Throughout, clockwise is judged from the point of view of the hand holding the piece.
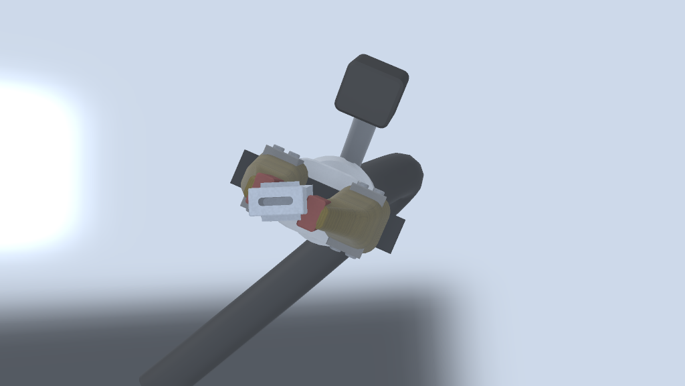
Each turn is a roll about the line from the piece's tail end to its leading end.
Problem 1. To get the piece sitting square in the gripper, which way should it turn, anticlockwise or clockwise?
Anticlockwise
